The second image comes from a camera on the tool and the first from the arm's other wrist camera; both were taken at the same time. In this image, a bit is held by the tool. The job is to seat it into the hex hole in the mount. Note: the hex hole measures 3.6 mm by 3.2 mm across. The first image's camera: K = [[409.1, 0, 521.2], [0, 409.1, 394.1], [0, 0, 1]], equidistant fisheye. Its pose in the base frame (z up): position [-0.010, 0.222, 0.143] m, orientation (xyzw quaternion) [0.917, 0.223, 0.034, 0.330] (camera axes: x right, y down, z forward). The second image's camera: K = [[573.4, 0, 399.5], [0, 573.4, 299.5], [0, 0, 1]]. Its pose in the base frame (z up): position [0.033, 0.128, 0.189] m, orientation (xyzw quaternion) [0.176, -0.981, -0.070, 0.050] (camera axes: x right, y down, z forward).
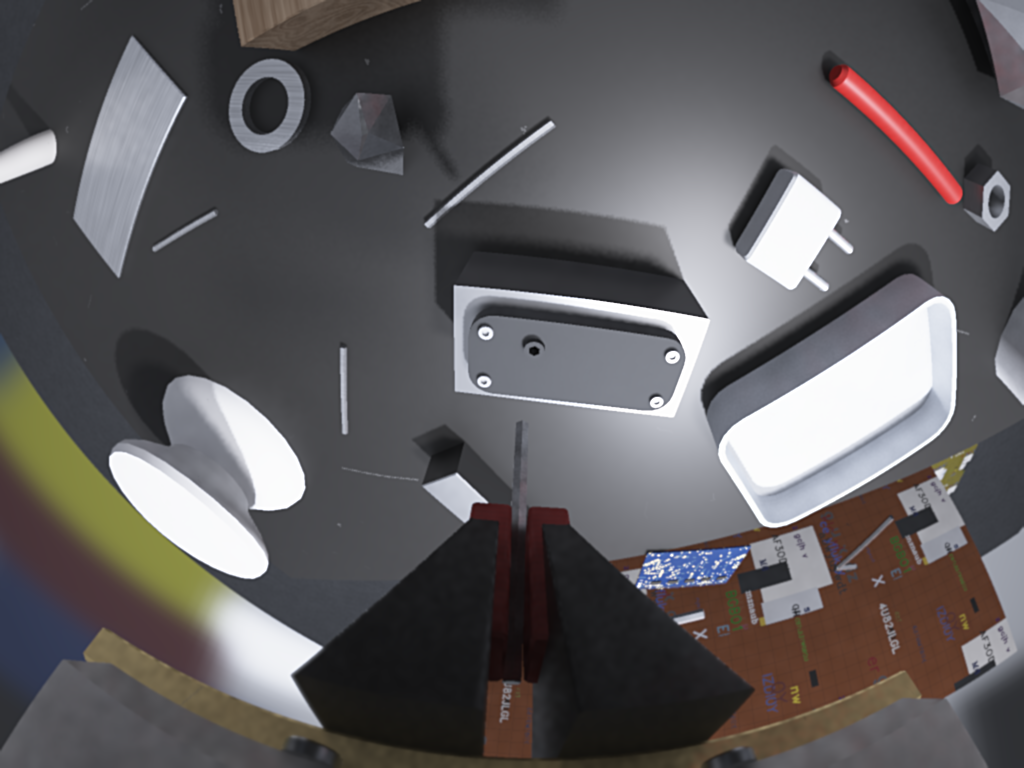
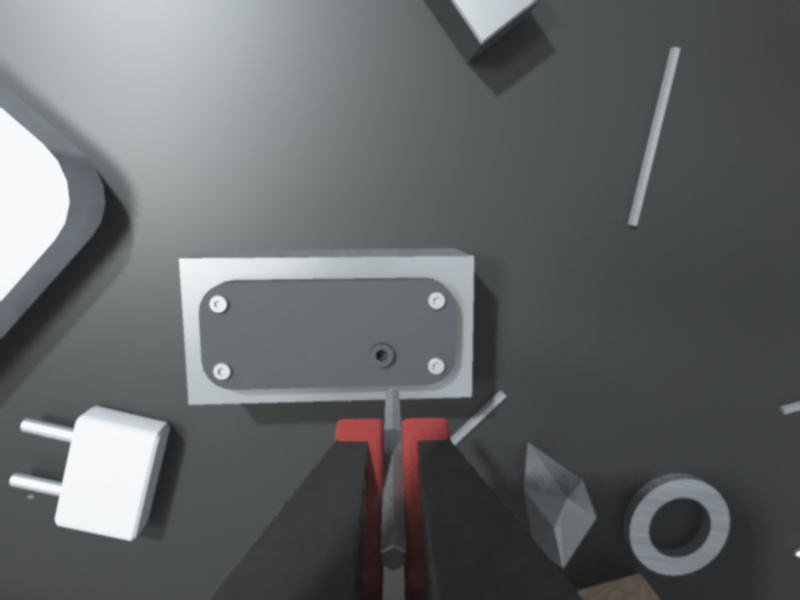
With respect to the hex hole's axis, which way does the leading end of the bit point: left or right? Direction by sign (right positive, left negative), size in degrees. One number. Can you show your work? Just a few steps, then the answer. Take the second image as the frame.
Leading end at (392, 394)
50 mm back along its center line: (393, 522)
If it were straight, that would be at (416, 522)
The difference has a component of 23.3 px left
At about 8.01 px/mm, that's 23.3 / 8.01 = 2.9 mm
Its rear end leans asin(2.9 / 50) = 3° that way, so its leading end points right
Answer: +3

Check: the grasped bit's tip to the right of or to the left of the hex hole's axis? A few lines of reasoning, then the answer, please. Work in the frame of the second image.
Leading end at (392, 394), hex hole at (381, 355)
Gap along the axis ≈ 32.6 mm
Pushed straight in, it lands at (385, 356)
Its miss has a component of 3.3 px right
Scale that way ≈ 3.75 px/mm
Offset = 3.3 / 3.75 = 0.9 mm
Answer: Right
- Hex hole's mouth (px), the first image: (534, 351)
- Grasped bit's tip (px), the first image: (522, 424)
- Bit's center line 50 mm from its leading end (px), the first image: (513, 638)
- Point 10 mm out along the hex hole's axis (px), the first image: (532, 370)
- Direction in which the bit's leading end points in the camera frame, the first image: [0.03, -0.63, 0.78]
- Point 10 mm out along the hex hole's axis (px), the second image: (383, 365)
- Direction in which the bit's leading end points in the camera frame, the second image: [-0.02, -0.15, 0.99]
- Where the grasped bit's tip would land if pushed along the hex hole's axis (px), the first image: (531, 350)
